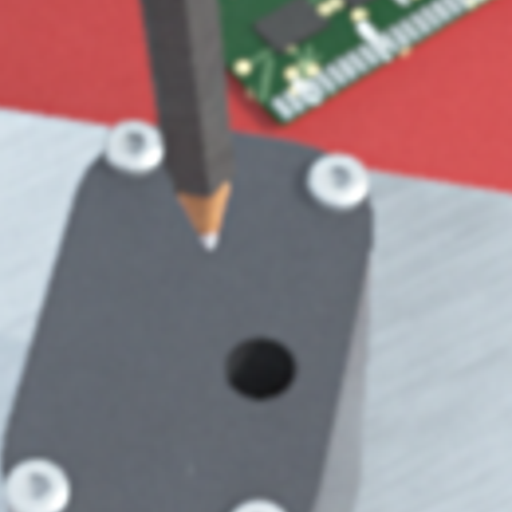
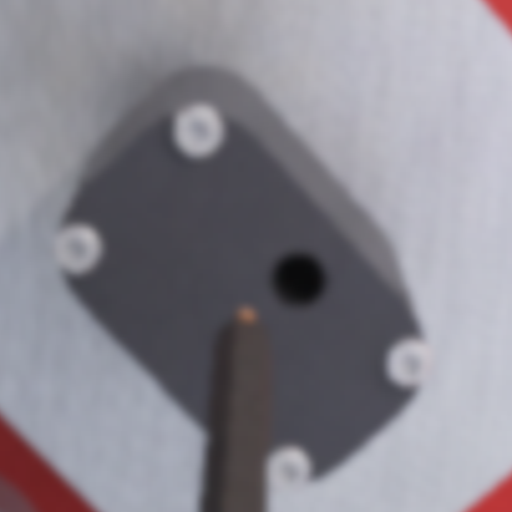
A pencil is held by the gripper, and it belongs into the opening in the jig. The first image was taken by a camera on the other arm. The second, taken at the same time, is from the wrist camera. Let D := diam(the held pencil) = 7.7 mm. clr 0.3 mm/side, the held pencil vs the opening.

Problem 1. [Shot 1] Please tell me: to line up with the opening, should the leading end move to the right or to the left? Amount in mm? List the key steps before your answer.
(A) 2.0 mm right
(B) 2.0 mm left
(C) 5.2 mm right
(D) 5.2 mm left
Leading end at (209, 245), opening at (260, 368)
Gap along the axis ≈ 16.7 mm
Pushed straight in, it lands at (212, 324)
Its miss has a component of 46.0 px to the left
Scale that way ≈ 8.91 px/mm
Offset = 46.0 / 8.91 = 5.2 mm
Answer: C

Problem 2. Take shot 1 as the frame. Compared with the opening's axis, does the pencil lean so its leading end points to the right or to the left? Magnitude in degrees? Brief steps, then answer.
Leading end at (209, 245)
30 mm back along its center line: (188, 85)
If it were straight, that would be at (201, 81)
The difference has a component of 13.1 px to the left
At about 10.21 px/mm, that's 13.1 / 10.21 = 1.3 mm
Its rear end leans asin(1.3 / 30) = 2° that way, so its leading end points to the right
Answer: right, 2 deg

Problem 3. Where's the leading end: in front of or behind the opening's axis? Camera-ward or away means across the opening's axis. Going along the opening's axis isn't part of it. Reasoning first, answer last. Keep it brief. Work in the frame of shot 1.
Leading end at (209, 245), opening at (260, 368)
Gap along the axis ≈ 16.7 mm
Pushed straight in, it lands at (212, 324)
Its miss has a component of 46.3 px away from the viewer
Scale that way ≈ 7.74 px/mm
Offset = 46.3 / 7.74 = 6.0 mm
Answer: behind

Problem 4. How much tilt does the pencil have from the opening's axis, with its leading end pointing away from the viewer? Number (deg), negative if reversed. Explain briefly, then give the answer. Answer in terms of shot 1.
Leading end at (209, 245)
30 mm back along its center line: (188, 85)
If it were straight, that would be at (201, 81)
The difference has a component of 3.3 px toward the viewer
At about 8.28 px/mm, that's 3.3 / 8.28 = 0.4 mm
Its rear end leans asin(0.4 / 30) = 1° that way, so its leading end points away from the viewer
Answer: 1
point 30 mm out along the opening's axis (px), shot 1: (257, 223)
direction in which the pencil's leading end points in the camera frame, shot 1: [0.07, 0.55, 0.83]
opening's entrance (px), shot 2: (298, 280)
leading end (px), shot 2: (244, 312)
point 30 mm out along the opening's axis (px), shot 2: (303, 327)
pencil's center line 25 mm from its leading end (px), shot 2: (241, 364)
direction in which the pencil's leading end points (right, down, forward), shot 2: [0.03, -0.42, 0.90]
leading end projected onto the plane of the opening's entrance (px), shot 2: (245, 286)

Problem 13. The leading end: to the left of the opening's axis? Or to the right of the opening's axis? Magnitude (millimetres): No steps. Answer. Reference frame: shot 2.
left, 7.8 mm

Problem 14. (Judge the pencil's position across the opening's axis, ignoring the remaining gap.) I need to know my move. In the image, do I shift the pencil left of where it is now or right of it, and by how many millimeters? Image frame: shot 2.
Right of it, 7.8 mm
